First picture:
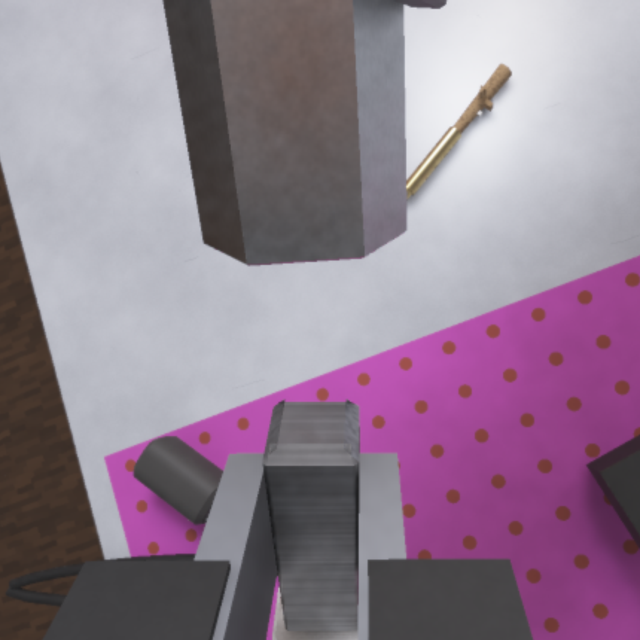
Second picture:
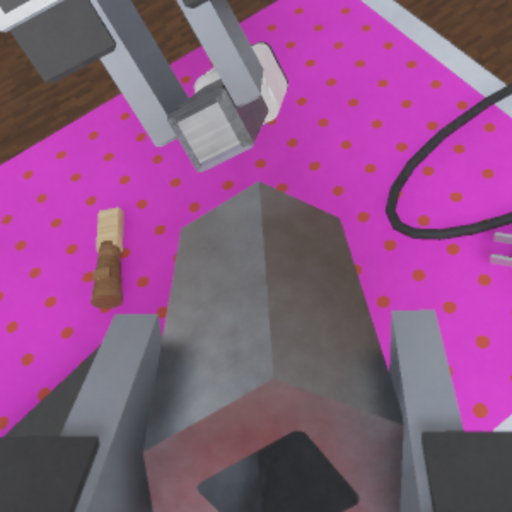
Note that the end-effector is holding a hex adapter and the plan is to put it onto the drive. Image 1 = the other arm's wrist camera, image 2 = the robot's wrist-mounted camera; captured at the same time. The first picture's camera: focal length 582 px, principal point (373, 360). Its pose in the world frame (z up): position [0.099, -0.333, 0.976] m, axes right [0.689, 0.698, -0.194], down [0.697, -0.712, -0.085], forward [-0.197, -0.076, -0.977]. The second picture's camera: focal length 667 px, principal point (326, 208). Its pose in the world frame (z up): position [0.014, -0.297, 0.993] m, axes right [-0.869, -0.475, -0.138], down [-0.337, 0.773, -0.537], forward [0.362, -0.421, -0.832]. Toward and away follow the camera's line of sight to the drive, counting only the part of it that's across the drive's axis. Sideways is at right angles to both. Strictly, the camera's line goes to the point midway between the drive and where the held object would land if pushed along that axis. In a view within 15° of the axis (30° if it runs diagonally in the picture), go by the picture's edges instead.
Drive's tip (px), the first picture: (313, 421)
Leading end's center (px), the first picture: (306, 238)
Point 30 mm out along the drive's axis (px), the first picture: (299, 209)
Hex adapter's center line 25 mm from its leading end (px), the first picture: (290, 51)
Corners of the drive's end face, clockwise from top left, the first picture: (279, 398), (352, 398), (350, 448), (269, 448)
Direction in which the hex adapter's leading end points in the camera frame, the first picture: [0.04, 0.90, 0.43]
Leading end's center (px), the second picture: (263, 262)
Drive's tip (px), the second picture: (208, 133)
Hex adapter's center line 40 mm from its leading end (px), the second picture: (275, 427)
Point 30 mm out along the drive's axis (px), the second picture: (175, 174)
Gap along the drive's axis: 17.3 mm
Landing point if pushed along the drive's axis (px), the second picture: (271, 228)
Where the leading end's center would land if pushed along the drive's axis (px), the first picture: (312, 335)
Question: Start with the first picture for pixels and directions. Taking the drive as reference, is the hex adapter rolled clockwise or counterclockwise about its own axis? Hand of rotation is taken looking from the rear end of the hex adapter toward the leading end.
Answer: Counterclockwise
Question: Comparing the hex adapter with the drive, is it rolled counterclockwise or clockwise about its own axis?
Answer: Counterclockwise
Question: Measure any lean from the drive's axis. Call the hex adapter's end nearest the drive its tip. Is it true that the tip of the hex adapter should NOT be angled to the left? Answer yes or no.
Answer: no
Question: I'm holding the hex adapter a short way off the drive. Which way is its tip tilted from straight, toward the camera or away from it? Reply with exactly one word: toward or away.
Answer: toward
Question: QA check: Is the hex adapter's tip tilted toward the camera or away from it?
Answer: The tip is tilted 9° toward the camera.
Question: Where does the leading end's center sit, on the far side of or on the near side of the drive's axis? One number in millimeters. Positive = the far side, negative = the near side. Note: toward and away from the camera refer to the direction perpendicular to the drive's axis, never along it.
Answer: +22.2
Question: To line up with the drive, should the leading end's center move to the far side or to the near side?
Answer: Near side
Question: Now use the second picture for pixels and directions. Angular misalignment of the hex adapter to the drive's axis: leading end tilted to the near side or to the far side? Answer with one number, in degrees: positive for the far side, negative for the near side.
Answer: -4
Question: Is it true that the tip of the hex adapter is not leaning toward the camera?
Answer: No
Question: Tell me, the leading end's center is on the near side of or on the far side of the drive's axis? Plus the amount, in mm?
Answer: Far side, 12.7 mm
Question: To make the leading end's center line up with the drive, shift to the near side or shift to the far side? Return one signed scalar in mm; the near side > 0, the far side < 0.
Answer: +12.7
